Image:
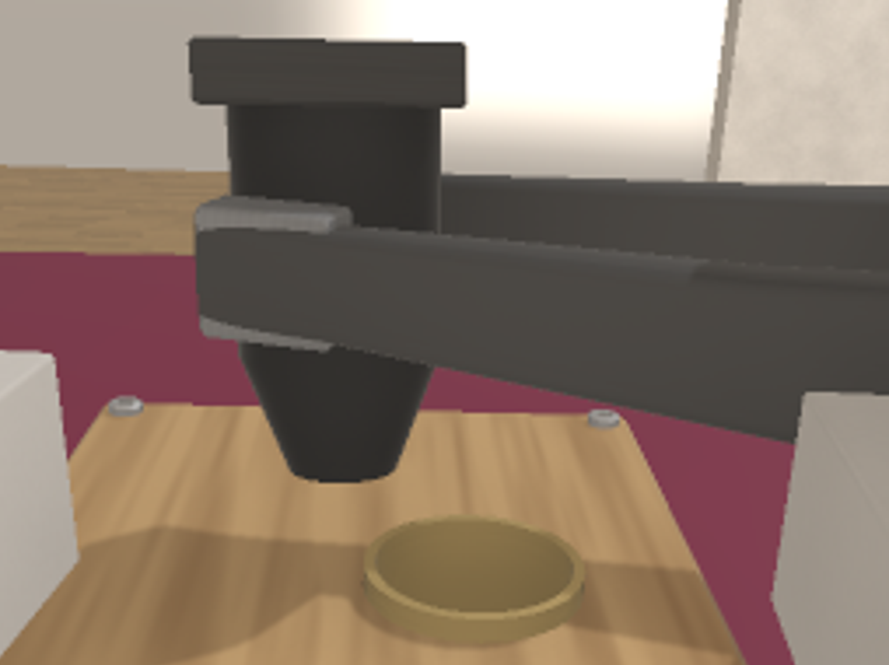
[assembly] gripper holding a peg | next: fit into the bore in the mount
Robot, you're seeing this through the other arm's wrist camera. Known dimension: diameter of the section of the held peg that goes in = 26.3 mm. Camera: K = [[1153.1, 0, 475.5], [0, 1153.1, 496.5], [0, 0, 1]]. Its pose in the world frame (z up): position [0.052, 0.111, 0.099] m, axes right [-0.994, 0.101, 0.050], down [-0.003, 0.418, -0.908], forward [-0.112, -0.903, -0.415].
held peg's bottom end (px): (343, 466)
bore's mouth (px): (474, 562)
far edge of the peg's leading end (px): (346, 451)
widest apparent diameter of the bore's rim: 198 px
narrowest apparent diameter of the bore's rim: 93 px
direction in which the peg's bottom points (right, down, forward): [-0.01, 0.95, 0.32]
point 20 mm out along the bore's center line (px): (482, 425)
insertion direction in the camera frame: [-0.05, 0.91, 0.42]
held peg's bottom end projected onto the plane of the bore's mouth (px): (343, 538)
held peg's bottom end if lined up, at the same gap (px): (478, 489)

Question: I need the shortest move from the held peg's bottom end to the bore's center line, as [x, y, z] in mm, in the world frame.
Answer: [-17.8, 7.2, 0.0]

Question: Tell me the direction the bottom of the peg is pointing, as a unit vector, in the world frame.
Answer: [-0.02, 0.10, -0.99]

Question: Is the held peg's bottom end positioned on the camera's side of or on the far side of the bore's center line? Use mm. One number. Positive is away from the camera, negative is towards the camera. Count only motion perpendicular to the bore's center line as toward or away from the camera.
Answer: 6

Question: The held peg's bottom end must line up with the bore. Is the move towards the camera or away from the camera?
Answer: towards

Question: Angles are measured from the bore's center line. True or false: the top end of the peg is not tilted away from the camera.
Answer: False

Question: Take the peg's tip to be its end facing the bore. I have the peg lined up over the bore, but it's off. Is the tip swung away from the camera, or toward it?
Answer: Toward the camera.

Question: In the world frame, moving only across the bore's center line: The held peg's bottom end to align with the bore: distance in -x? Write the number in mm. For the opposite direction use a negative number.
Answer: 18

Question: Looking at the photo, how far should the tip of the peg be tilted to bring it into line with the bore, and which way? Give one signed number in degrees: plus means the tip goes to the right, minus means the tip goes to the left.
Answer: -2°

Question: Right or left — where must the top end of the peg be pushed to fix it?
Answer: It must be pushed to the right.
